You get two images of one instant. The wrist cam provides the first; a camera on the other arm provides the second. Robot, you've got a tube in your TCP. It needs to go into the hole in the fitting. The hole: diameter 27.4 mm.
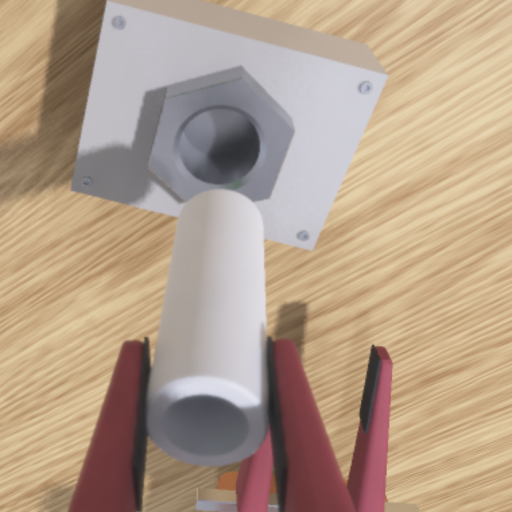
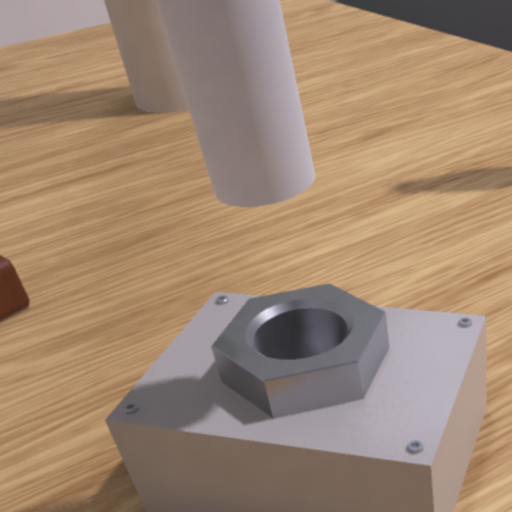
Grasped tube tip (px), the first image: (219, 227)
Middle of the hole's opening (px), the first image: (219, 150)
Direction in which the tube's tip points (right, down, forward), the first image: [0.12, -0.56, 0.82]
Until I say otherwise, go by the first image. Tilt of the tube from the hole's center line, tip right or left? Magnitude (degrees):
Right, 2°
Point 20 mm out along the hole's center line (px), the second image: (286, 264)
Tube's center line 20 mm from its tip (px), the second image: (243, 96)
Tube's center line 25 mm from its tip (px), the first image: (216, 276)
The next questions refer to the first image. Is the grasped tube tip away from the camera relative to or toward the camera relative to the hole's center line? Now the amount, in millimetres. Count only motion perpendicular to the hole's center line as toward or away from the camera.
Away, 5.1 mm
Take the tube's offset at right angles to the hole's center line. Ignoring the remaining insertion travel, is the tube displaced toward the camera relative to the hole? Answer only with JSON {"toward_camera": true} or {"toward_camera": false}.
{"toward_camera": false}
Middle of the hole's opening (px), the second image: (299, 327)
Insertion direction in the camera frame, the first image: [0.08, -0.54, 0.84]
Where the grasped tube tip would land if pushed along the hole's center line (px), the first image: (218, 164)
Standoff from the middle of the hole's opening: 44.5 mm
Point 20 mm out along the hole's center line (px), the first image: (219, 175)
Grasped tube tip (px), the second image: (265, 183)
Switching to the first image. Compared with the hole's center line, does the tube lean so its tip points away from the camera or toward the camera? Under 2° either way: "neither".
neither
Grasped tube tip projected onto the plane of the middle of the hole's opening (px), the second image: (297, 337)
